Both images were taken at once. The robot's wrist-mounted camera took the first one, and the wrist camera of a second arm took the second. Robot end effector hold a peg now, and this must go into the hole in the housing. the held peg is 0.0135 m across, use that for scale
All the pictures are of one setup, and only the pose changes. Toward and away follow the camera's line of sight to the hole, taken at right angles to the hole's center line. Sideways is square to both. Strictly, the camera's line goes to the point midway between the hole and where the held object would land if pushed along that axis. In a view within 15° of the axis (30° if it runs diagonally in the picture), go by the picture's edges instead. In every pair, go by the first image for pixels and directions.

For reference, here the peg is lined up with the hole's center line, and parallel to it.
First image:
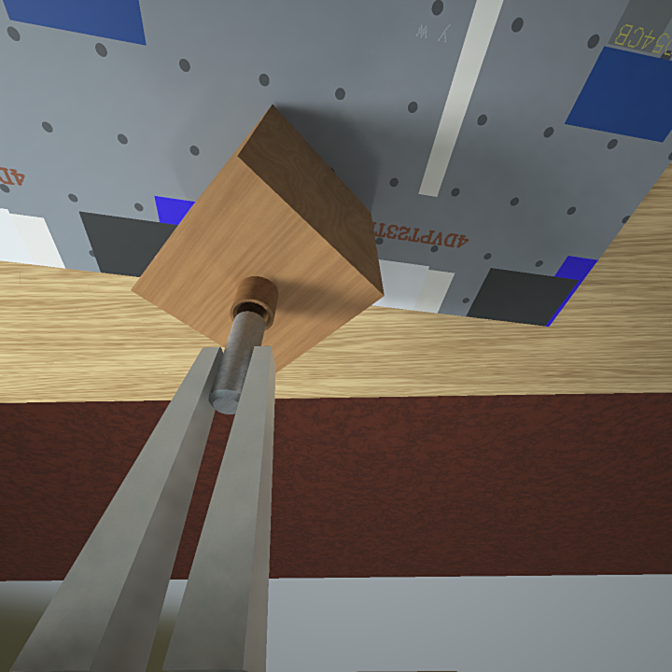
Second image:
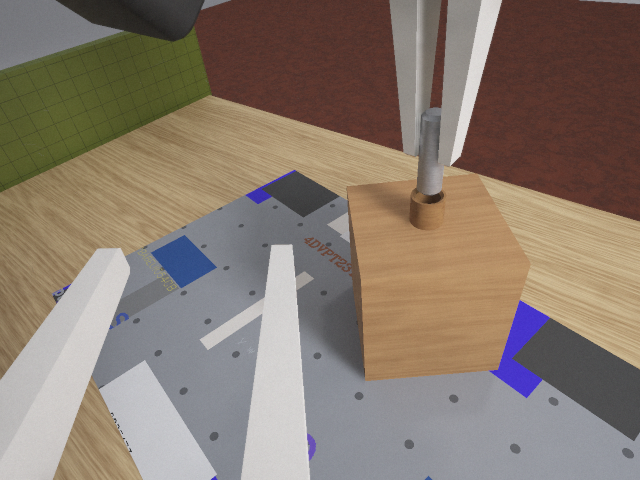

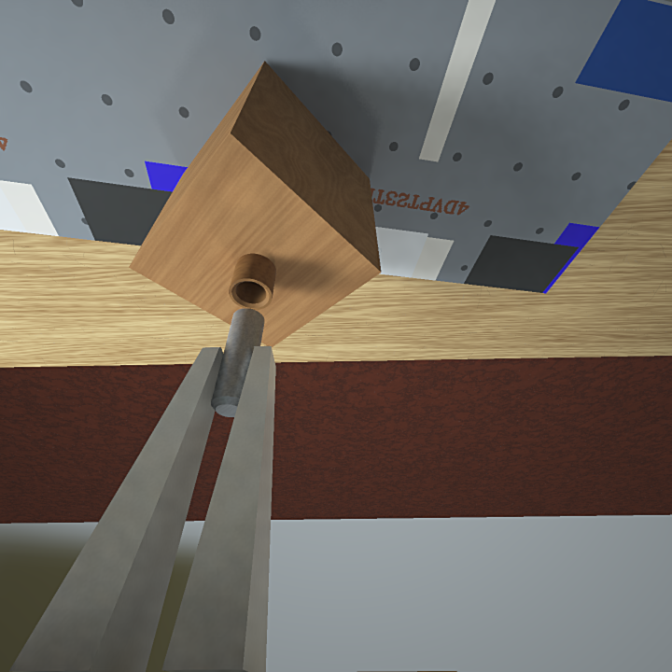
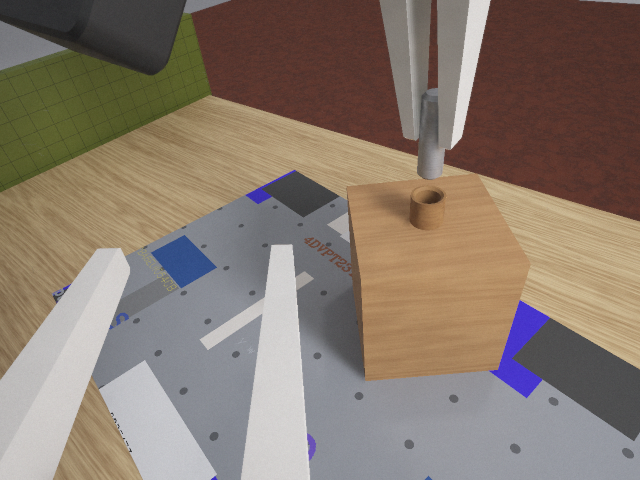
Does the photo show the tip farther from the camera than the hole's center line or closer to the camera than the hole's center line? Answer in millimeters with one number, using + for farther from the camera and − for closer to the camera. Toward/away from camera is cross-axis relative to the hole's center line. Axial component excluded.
0.8

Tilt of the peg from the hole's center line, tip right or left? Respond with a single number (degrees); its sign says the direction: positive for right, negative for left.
0

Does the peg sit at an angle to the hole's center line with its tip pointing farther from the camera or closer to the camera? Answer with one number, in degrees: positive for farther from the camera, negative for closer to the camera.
0

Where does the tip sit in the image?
(249, 315)

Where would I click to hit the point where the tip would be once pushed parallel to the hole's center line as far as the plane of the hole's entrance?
(253, 297)

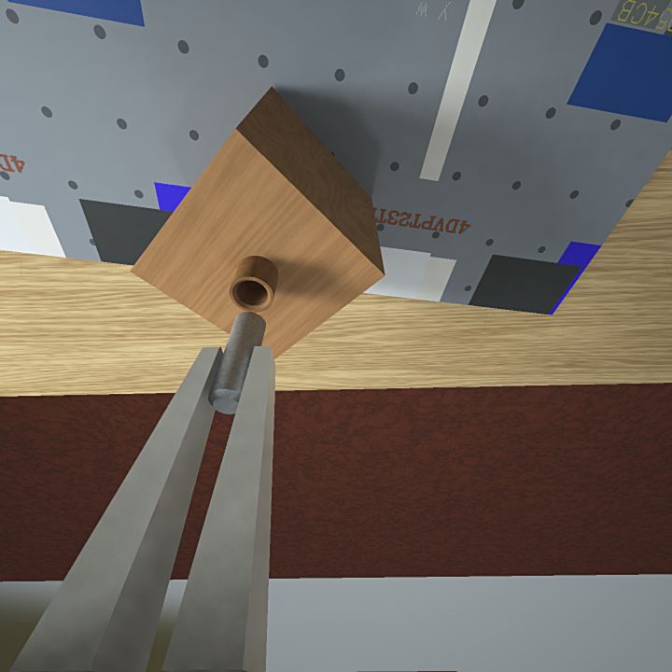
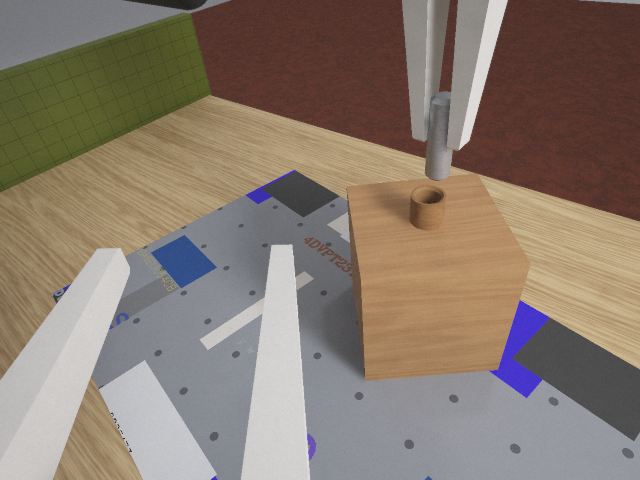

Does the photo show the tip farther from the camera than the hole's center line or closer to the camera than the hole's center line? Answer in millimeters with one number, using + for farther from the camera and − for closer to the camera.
7.3

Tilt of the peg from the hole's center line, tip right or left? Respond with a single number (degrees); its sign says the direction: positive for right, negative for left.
0

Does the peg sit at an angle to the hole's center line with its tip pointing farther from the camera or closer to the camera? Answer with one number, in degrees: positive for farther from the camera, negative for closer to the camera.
0

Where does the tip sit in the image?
(251, 320)

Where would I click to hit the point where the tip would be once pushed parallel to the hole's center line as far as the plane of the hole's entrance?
(254, 309)

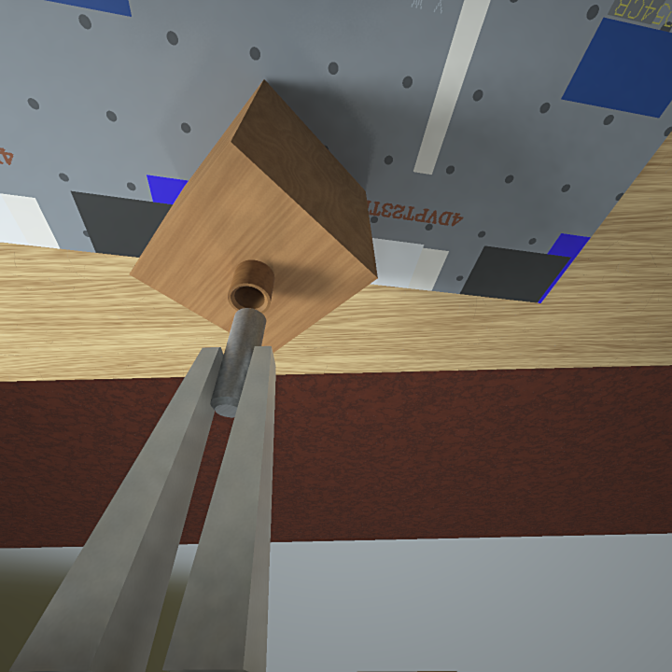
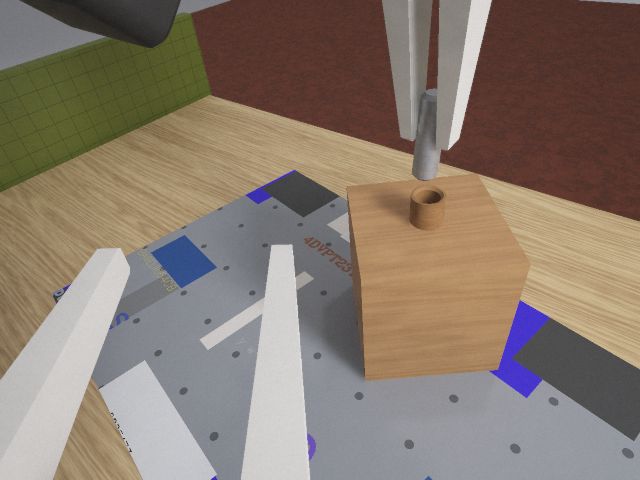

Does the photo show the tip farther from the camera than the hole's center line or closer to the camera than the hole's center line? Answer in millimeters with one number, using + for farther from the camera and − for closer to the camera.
-2.2

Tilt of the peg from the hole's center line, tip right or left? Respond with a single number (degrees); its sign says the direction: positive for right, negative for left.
1

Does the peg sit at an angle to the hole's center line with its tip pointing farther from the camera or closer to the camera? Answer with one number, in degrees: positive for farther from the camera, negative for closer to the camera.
-4

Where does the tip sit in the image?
(251, 315)

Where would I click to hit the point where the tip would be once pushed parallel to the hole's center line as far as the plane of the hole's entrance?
(255, 297)

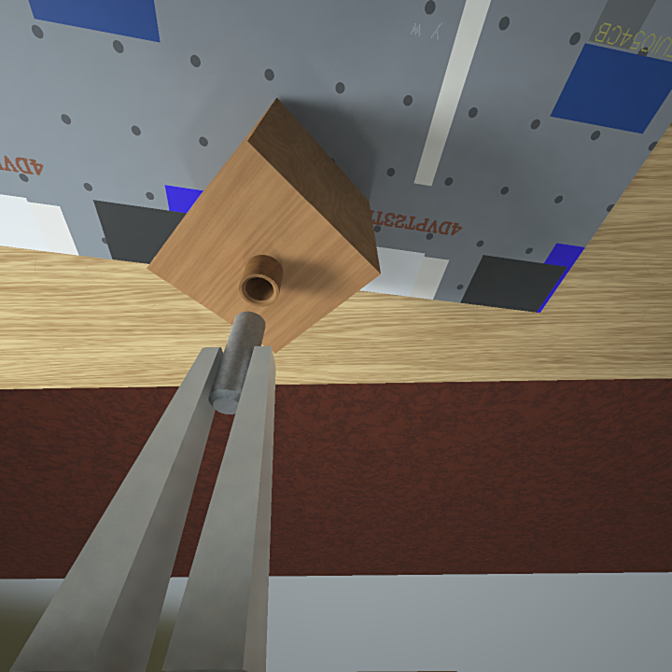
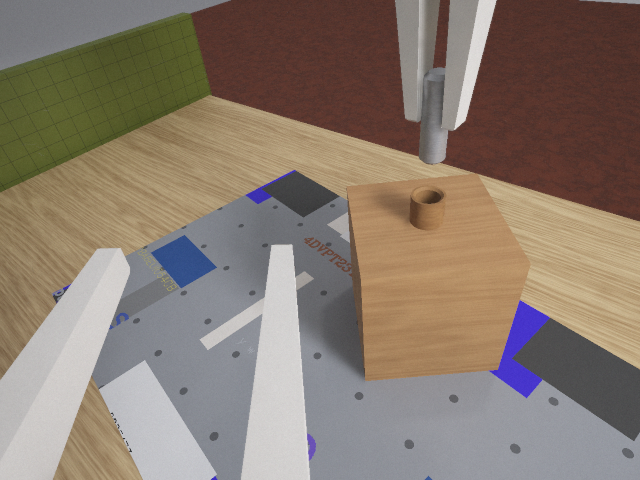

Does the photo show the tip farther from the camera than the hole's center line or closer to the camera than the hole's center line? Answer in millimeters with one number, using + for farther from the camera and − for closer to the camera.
0.1

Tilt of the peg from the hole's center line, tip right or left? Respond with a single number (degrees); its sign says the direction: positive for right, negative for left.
0

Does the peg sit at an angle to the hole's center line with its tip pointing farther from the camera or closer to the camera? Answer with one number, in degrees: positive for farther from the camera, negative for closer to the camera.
0

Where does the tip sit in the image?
(250, 320)

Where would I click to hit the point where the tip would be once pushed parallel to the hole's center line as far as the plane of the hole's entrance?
(259, 291)

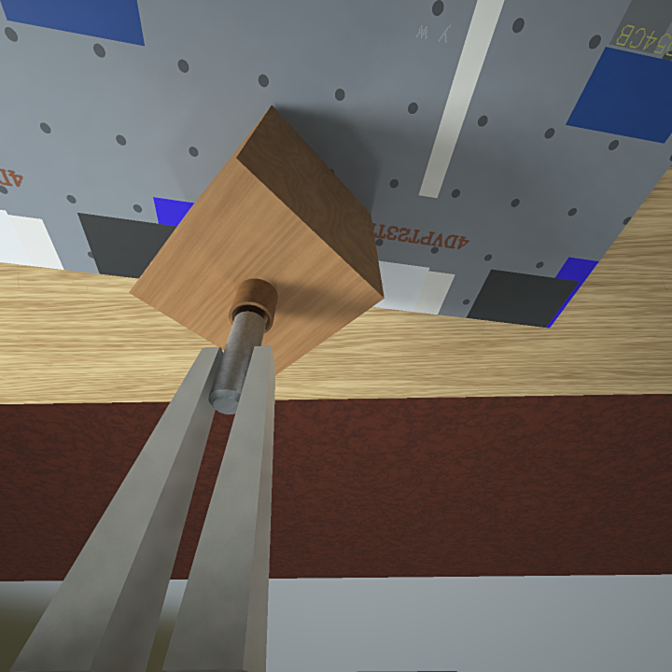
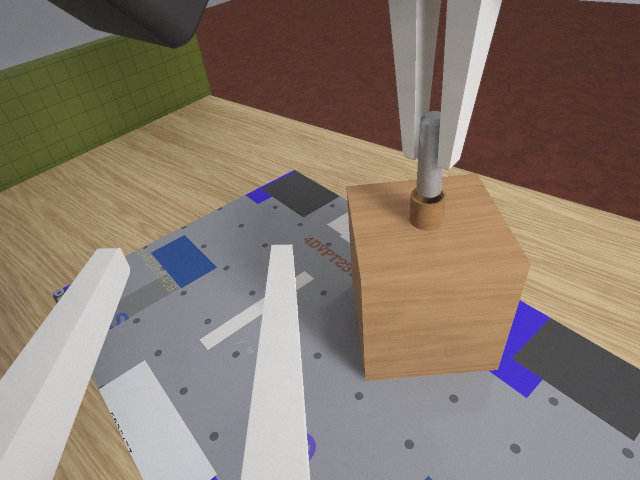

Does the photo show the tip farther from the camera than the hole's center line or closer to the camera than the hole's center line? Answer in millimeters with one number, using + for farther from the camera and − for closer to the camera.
-0.1

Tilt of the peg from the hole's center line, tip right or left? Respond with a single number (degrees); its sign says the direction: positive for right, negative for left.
0

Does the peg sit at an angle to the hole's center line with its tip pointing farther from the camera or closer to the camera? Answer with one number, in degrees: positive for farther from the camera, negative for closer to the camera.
0

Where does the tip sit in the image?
(250, 320)

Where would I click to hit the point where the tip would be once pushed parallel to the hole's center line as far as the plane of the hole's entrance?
(251, 319)
